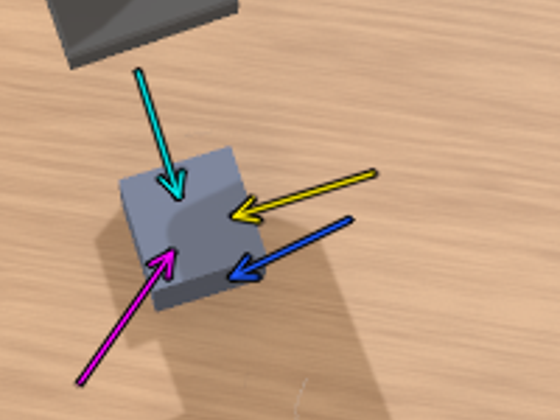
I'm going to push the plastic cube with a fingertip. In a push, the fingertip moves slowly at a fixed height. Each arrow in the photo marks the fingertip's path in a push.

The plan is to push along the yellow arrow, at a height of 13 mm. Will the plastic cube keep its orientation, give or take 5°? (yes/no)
yes
